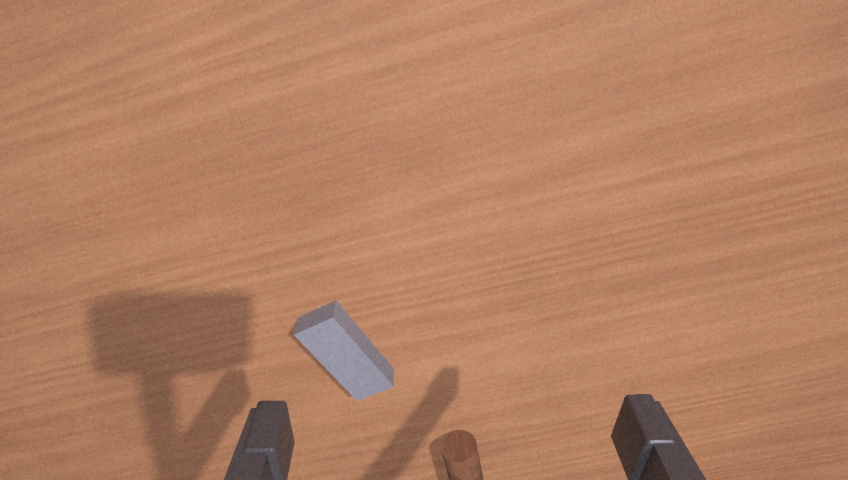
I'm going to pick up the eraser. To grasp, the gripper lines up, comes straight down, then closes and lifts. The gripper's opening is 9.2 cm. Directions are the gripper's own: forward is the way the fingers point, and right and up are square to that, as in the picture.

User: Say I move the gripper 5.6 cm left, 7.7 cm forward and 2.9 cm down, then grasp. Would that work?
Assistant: No.
